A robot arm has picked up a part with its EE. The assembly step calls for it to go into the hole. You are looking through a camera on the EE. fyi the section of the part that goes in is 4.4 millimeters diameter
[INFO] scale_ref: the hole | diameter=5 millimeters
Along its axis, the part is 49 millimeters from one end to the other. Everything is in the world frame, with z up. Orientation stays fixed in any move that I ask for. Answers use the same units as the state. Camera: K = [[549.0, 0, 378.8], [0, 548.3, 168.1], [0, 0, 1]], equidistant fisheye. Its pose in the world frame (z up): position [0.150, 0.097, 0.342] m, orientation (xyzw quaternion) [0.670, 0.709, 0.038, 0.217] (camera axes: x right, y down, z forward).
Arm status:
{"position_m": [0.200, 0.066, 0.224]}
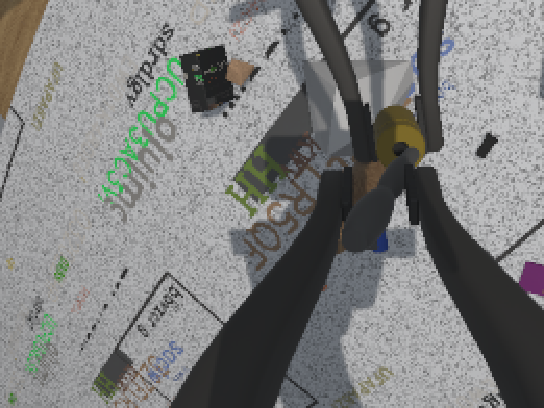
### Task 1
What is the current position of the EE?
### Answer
[0.200, 0.066, 0.224]

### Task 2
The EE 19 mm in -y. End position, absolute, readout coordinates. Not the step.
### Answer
[0.200, 0.047, 0.224]

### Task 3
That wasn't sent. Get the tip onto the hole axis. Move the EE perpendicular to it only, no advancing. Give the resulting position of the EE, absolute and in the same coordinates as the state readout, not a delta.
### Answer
[0.202, 0.064, 0.225]
